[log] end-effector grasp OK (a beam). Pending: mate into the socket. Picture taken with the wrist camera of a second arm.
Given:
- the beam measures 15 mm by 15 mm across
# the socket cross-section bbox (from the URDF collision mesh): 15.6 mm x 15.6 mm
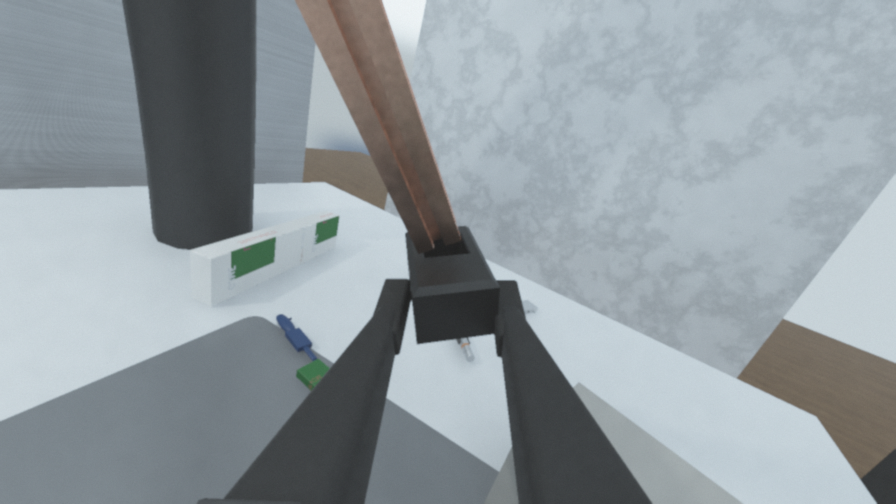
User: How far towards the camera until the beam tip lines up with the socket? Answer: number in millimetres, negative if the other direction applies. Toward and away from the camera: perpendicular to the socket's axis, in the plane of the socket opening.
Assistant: -3.0
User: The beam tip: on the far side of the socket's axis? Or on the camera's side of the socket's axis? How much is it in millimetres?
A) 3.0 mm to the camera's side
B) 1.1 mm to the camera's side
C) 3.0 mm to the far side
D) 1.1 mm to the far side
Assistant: A
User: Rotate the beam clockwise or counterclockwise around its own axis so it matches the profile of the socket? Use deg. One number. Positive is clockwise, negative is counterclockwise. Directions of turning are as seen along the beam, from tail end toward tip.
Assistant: -3
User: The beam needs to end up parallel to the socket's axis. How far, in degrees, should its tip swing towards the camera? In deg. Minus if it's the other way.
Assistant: 15
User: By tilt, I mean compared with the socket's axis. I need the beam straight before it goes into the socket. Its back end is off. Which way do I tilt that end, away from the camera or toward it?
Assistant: Away from the camera.
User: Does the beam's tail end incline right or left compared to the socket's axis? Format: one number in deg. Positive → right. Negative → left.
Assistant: -15
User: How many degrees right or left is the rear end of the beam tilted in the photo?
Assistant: 15° left.
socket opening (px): [443, 244]
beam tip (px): [436, 233]
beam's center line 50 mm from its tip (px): [377, 85]
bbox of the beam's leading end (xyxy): [414, 213, 461, 254]
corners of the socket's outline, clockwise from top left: [420, 236], [460, 233], [469, 252], [424, 257]
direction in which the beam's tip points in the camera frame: [0.27, 0.68, 0.68]
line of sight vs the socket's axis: 61°
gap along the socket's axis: 6.1 mm
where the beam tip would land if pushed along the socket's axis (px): [437, 248]
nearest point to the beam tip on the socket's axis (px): [443, 229]
